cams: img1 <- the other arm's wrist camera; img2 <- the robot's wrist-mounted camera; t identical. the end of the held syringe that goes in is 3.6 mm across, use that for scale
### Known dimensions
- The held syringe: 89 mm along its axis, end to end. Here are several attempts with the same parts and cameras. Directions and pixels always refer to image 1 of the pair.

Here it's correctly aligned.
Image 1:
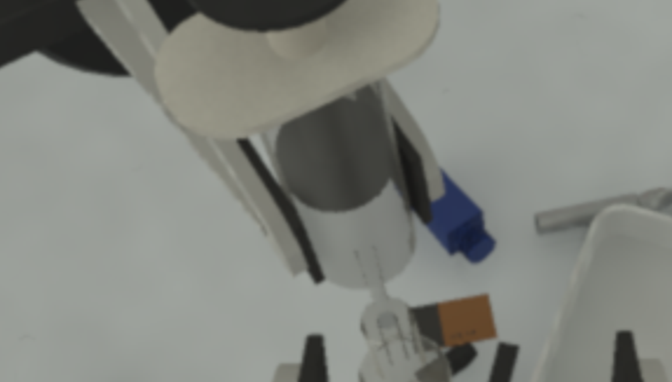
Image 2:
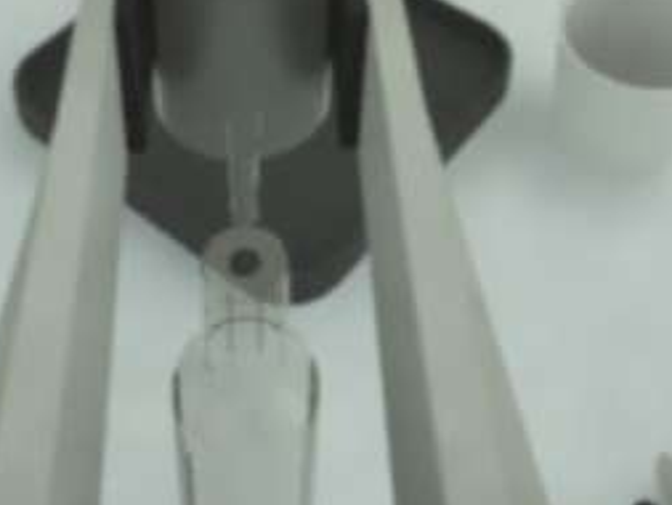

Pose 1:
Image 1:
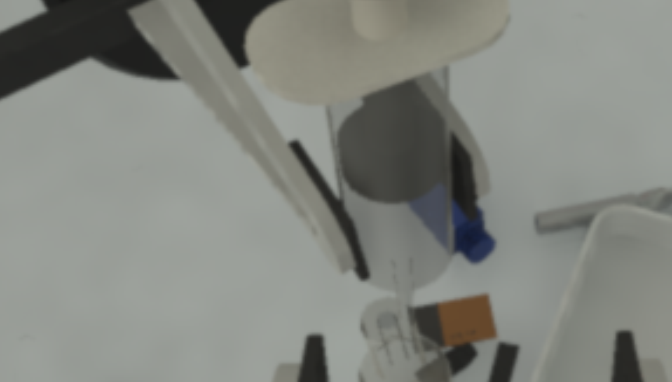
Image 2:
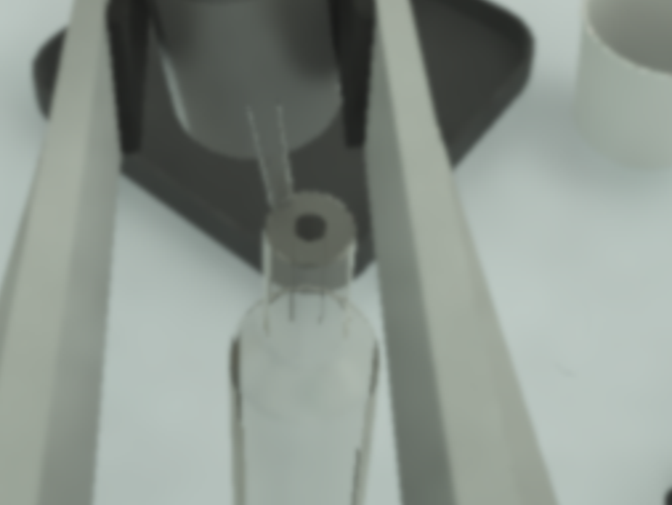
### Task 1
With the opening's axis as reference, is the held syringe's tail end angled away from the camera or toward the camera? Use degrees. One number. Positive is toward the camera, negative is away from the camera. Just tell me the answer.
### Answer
-6.0
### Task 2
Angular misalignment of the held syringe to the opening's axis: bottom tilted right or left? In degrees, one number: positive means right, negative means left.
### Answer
-5.6
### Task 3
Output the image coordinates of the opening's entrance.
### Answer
(386, 320)

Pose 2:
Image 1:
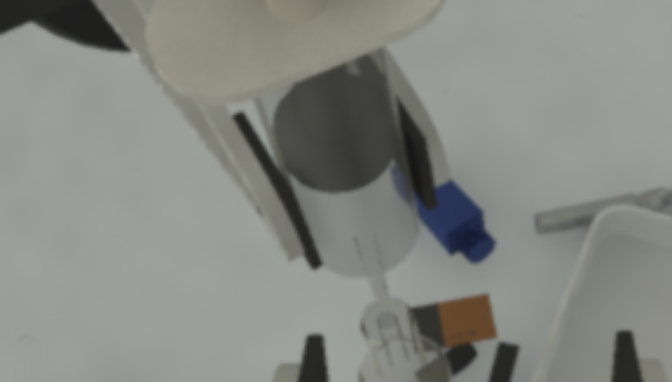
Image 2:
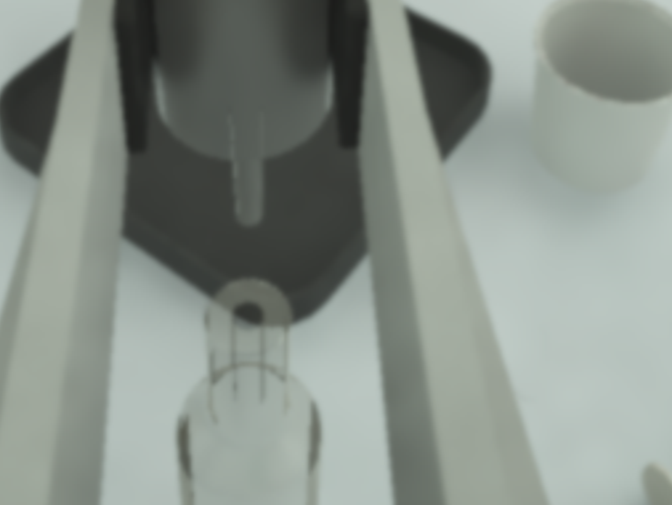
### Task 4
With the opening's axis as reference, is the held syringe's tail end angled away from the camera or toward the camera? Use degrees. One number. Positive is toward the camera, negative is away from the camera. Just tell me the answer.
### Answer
-0.9
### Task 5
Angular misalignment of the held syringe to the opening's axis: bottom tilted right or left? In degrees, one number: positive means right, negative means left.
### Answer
-0.8
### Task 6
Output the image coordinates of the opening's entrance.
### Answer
(386, 320)
